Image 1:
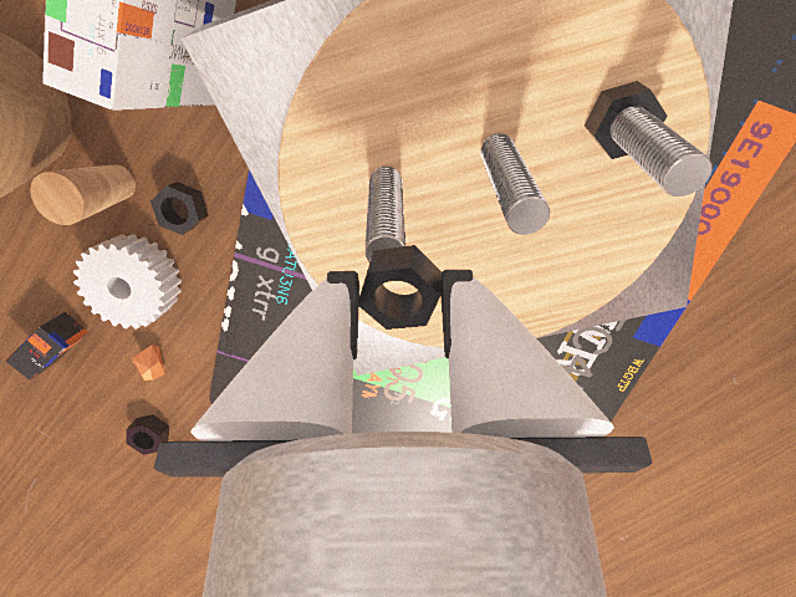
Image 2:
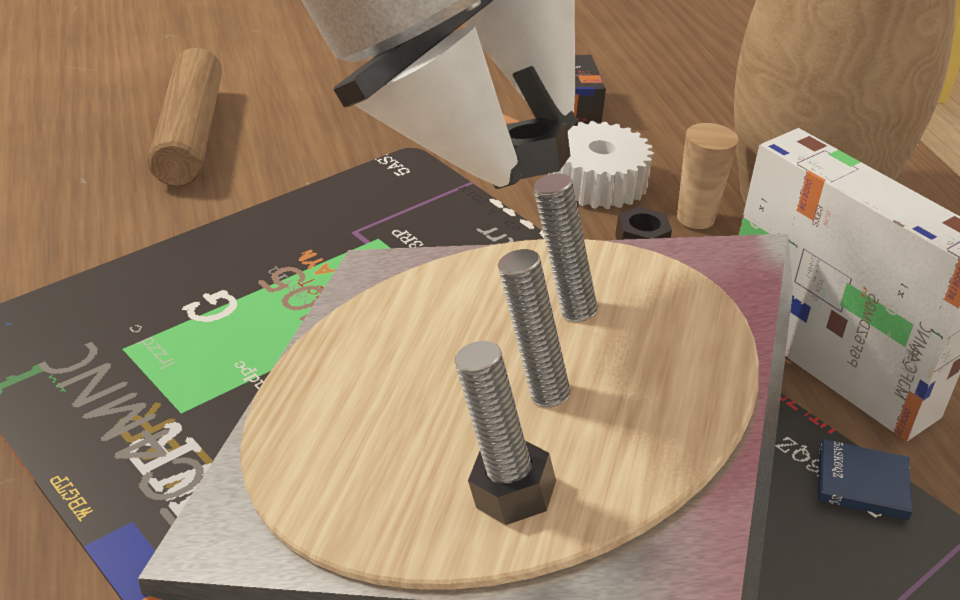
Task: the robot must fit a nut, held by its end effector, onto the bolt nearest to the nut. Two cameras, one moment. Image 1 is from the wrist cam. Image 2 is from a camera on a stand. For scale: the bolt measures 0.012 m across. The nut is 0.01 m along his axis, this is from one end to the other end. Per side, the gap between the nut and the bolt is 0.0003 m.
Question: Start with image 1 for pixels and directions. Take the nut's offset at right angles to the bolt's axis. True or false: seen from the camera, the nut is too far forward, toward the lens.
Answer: False
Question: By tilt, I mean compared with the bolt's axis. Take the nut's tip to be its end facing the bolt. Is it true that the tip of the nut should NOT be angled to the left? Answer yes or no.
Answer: no
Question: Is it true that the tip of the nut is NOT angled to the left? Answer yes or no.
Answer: yes
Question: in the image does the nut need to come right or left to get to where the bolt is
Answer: left
